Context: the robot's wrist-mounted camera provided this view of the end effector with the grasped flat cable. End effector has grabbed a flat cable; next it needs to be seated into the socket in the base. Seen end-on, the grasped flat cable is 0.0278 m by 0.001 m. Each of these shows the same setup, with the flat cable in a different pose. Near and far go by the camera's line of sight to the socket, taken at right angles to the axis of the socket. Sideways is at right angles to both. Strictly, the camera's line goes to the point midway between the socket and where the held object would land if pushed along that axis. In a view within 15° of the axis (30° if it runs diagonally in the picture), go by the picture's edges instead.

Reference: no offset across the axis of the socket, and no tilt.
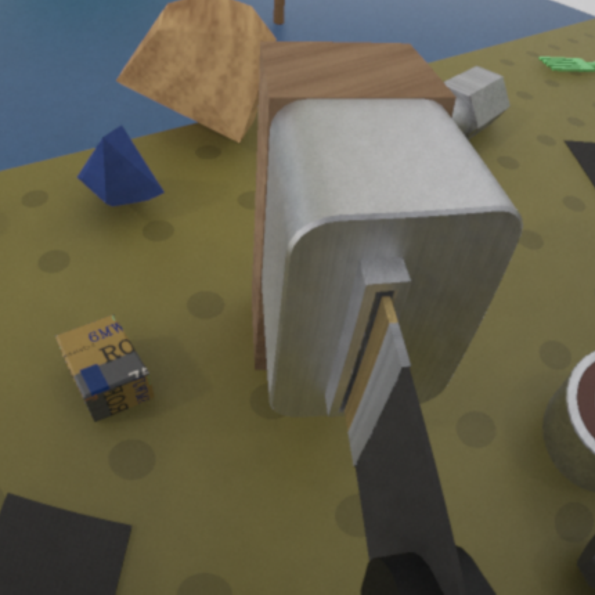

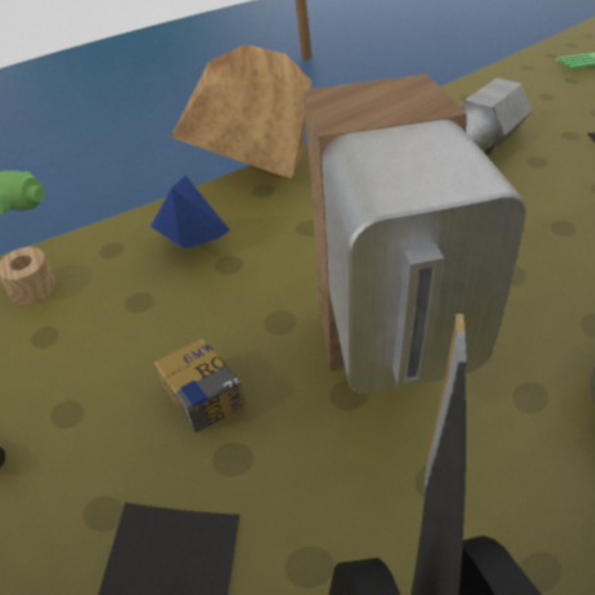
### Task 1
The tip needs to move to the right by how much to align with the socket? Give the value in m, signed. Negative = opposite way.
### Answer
-0.0008
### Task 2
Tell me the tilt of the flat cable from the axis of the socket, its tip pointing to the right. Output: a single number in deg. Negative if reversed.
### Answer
14
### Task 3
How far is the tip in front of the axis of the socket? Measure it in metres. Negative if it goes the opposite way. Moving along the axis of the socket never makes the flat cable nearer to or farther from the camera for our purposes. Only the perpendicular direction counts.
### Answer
0.0026
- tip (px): [445, 388]
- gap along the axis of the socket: 0.0146 m

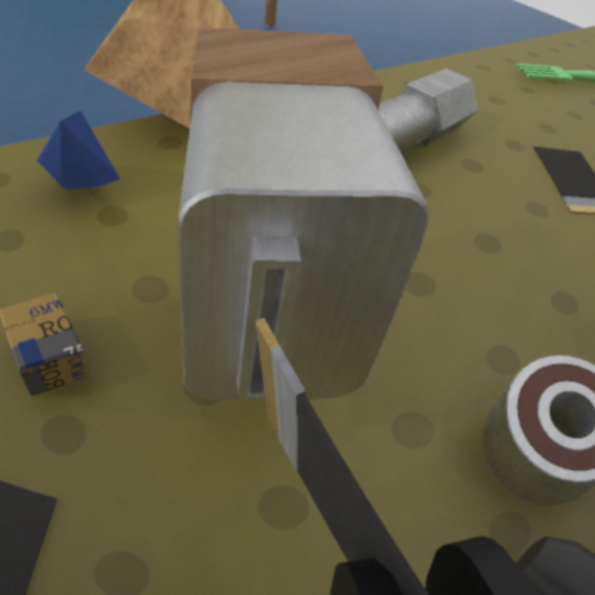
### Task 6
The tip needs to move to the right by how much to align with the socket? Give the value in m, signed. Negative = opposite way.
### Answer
0.0001
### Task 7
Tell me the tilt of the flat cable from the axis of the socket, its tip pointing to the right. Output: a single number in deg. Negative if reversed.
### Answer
-21
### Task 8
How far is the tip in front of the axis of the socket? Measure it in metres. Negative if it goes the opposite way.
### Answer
-0.0005
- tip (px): [266, 377]
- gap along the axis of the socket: 0.0053 m

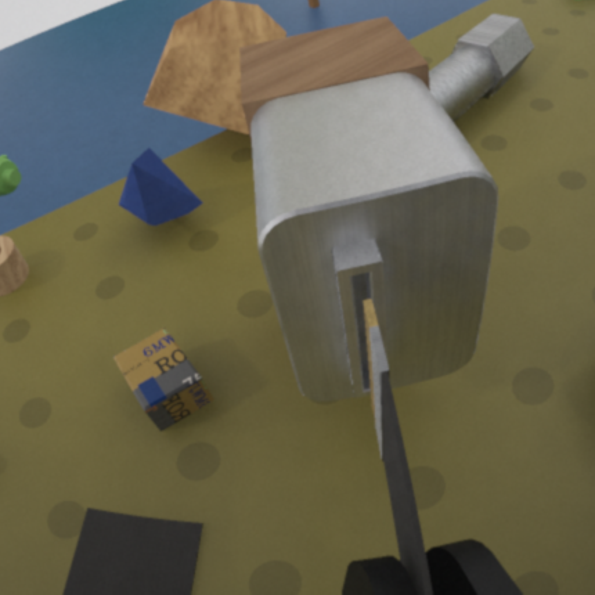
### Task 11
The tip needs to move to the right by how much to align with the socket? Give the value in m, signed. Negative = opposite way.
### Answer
-0.0001
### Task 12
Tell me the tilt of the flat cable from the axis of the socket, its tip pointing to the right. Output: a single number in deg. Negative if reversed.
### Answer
0
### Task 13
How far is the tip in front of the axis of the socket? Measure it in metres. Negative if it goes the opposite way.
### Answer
-0.0003
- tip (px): [372, 360]
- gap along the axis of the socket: 0.0031 m

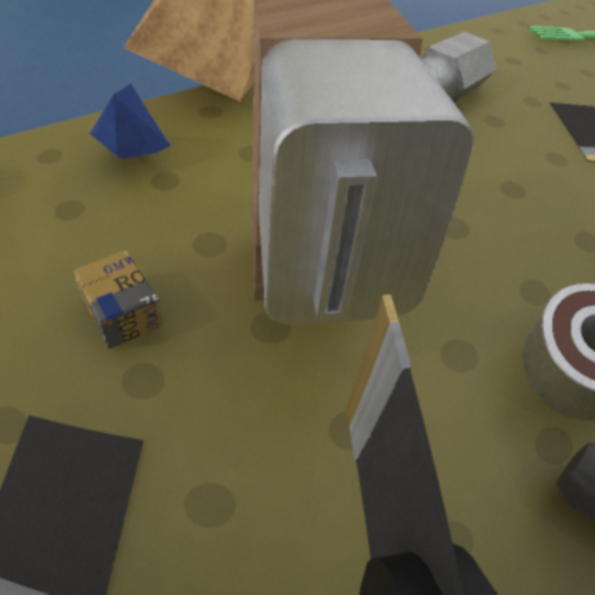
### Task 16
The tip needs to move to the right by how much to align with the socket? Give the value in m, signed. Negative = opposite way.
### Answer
0.0001
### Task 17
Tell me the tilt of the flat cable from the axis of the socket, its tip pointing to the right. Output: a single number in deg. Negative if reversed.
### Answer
0
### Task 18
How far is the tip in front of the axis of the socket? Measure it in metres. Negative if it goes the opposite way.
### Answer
-0.0004
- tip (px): [365, 358]
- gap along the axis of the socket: 0.0188 m

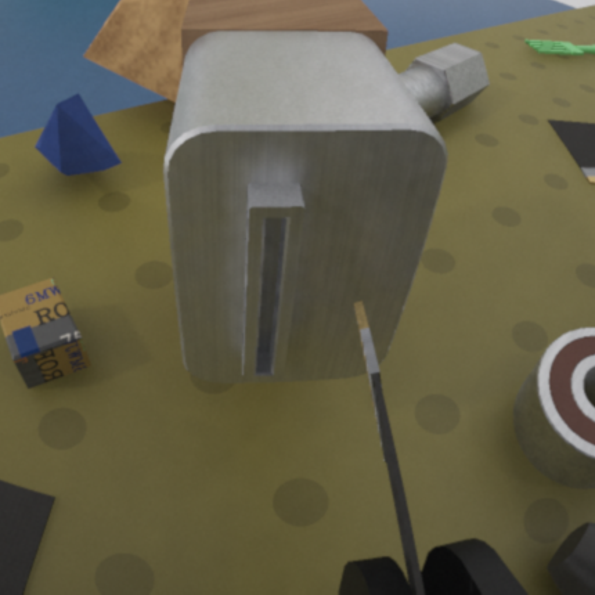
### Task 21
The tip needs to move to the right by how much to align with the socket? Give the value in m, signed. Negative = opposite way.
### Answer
-0.0113
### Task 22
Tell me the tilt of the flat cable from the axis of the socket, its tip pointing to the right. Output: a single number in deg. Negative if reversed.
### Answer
0
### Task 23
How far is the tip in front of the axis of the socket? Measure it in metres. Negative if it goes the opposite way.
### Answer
-0.0136
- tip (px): [368, 362]
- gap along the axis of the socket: 0.0012 m

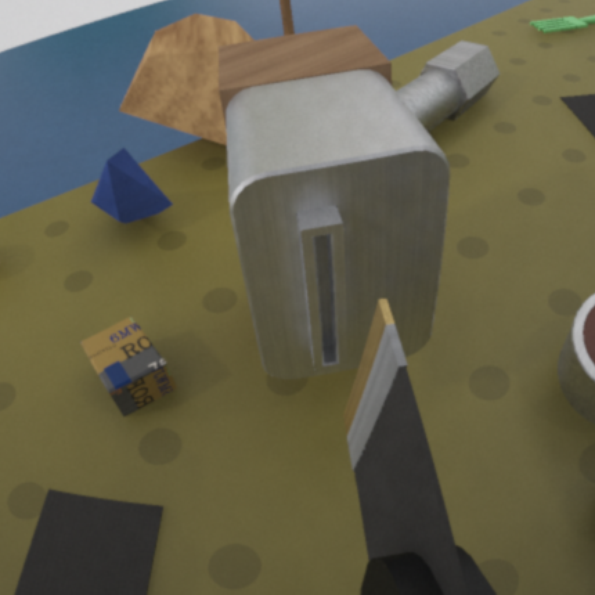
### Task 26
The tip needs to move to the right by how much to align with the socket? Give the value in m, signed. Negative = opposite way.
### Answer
-0.0028
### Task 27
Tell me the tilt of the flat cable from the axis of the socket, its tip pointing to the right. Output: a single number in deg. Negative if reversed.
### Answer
1
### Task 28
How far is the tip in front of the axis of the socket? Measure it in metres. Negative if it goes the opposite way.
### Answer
-0.0023
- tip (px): [362, 366]
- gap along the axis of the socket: 0.0101 m

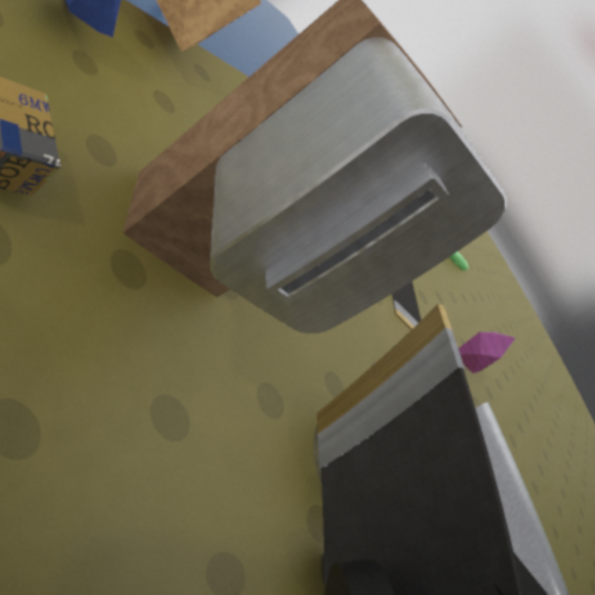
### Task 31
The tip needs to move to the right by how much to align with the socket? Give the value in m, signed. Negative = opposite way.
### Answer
0.0012
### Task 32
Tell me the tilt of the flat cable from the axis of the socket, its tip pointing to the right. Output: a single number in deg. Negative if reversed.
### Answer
2
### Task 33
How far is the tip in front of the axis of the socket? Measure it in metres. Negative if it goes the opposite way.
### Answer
-0.0059
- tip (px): [374, 366]
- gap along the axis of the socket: 0.0180 m
